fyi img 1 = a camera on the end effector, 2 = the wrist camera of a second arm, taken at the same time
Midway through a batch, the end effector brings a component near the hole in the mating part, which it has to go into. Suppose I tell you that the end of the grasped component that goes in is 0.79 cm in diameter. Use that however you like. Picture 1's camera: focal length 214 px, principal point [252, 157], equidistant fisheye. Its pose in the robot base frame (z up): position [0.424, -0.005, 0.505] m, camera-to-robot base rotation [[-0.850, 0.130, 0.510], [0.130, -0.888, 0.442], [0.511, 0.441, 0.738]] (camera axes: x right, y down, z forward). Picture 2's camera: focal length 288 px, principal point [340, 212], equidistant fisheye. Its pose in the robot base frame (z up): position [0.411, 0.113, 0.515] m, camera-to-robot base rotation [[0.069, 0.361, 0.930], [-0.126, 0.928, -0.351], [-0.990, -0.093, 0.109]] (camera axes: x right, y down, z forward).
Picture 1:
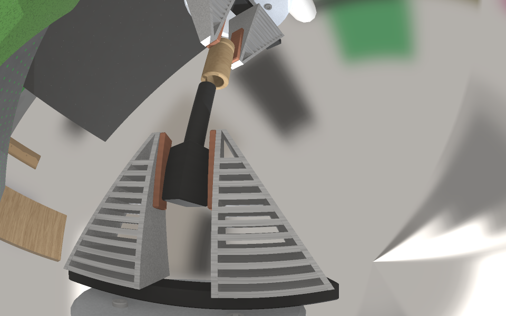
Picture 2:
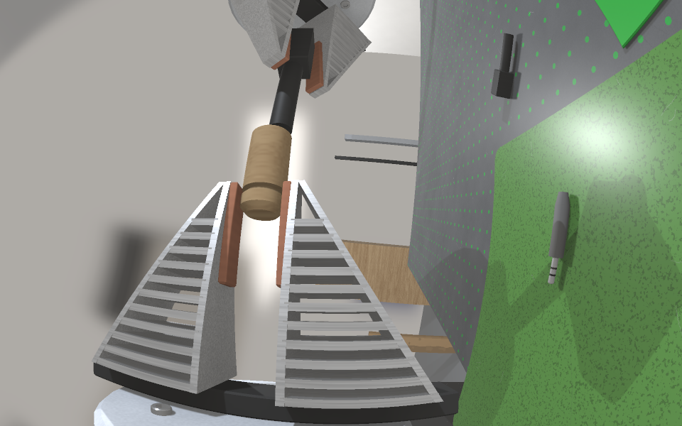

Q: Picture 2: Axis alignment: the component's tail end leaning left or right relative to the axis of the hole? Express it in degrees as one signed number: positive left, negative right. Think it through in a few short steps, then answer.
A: Leading end at [280, 130]
50 mm back along its center line: [299, 39]
If it were straight, that would be at [295, 41]
The difference has a component of 4.3 px right
At about 2.32 px/mm, that's 4.3 / 2.32 = 1.9 mm
Its tail end leans asin(1.9 / 50) = 2° that way, so its leading end points left
Answer: -2
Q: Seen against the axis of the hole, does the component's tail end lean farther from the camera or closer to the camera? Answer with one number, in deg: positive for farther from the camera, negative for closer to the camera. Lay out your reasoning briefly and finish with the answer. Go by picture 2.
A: Leading end at [280, 130]
50 mm back along its center line: [299, 39]
If it were straight, that would be at [295, 41]
The difference has a component of 2.4 px closer to the camera
At about 1.82 px/mm, that's 2.4 / 1.82 = 1.3 mm
Its tail end leans asin(1.3 / 50) = 1° that way, so its leading end points farther from the camera
Answer: -1
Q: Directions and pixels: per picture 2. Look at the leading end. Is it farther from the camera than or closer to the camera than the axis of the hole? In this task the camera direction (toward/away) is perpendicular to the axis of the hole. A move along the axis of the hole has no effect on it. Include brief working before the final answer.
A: Picture 2: leading end at [280, 130], hole at [271, 136]
Picture 1: leading end at [207, 87], hole at [214, 81]
Let g be the gap along the axis, d the offset away from picture 2's camera, and s the offset to the right in picture 2
s ≈ 2.3 mm
In picture 2 it looks 2.3 mm out along the axis: 0.81 g - 0.58 d + 0.01 s = 2.3
In picture 1 it looks 3.0 mm out along the axis: 0.78 g + 0.58 d - 0.24 s = 3.0
Solving: g = 3.7 mm, d = 1.2 mm
Answer: farther
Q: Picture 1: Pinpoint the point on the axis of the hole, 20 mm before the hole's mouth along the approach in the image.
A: [206, 119]
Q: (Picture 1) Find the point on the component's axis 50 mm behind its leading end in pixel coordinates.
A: [183, 201]
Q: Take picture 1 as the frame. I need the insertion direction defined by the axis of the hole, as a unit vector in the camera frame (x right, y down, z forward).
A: [0.06, -0.94, 0.34]
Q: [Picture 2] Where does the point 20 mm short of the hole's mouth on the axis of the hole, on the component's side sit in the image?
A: [279, 91]
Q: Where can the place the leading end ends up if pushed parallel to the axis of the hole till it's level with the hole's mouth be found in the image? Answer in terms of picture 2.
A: [278, 139]
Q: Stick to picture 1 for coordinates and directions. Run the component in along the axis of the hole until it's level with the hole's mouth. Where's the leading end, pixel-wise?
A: [208, 80]
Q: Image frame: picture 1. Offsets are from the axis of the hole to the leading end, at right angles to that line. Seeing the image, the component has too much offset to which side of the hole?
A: The left
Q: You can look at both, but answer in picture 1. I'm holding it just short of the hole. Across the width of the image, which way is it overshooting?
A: To the left.
